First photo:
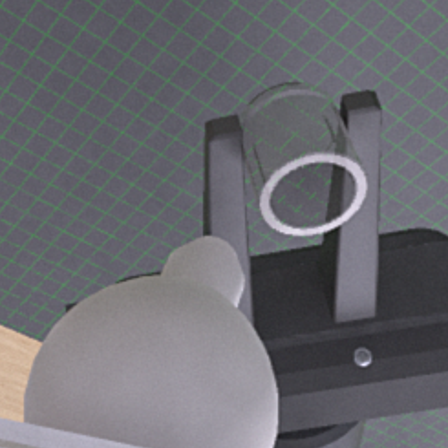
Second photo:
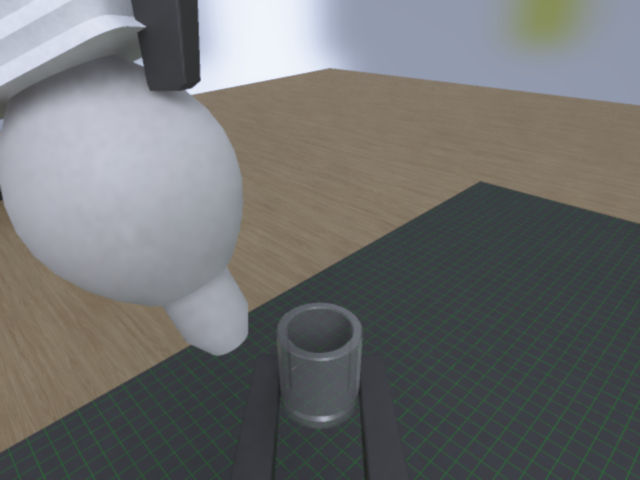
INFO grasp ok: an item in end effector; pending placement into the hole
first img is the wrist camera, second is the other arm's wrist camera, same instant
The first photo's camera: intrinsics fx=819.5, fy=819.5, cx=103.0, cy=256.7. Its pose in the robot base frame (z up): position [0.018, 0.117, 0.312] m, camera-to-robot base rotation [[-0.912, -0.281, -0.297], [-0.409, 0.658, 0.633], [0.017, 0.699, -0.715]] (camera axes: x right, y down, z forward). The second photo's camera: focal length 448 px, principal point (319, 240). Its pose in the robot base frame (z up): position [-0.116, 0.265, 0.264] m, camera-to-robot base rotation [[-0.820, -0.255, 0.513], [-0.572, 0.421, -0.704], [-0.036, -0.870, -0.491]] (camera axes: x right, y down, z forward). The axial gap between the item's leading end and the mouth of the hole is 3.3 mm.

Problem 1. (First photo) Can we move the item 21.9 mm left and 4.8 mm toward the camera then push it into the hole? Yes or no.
No. That move goes the wrong way. Swing the item's rear end 22° right and 9° away from the camera, pivoting on its tip. Move the item 21.9 mm right and 4.8 mm toward the camera. Then slide it straight in.
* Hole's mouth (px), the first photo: (312, 196)
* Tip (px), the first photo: (213, 254)
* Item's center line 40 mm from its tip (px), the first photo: (150, 405)
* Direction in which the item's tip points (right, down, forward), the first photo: [0.36, -0.64, 0.68]
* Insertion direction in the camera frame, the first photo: [-0.05, -0.70, 0.71]
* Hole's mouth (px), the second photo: (319, 328)
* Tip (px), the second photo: (229, 340)
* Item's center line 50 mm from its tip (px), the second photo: (104, 142)
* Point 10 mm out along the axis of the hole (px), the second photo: (319, 296)
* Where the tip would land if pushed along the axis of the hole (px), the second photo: (230, 351)
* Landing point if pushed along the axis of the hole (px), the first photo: (210, 243)
